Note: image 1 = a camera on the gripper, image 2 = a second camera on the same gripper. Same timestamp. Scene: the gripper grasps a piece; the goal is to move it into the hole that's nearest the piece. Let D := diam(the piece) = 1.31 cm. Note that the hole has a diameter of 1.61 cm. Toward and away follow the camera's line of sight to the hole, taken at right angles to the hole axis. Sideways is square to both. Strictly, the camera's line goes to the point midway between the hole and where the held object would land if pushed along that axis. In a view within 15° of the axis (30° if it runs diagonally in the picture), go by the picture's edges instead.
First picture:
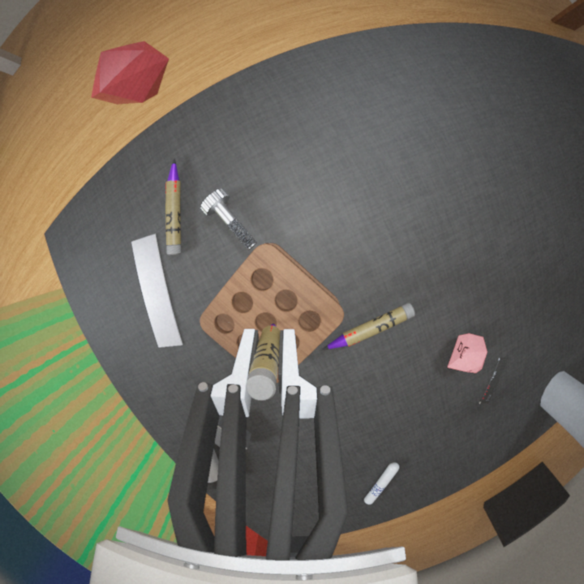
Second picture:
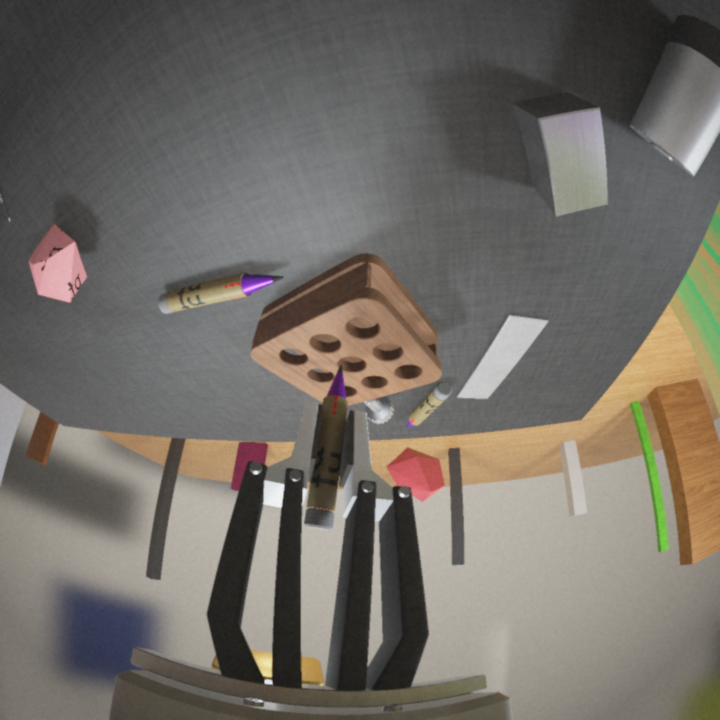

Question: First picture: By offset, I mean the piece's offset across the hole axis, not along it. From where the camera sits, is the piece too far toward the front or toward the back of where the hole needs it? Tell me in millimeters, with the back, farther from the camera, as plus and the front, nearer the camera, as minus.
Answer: -2.3 mm
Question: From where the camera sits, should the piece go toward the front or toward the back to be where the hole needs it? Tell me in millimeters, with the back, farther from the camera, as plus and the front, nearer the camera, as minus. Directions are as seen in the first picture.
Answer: +2.3 mm
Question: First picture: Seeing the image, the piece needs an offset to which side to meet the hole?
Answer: The left
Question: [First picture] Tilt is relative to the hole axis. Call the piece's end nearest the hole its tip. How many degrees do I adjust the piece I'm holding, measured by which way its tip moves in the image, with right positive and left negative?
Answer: 3°
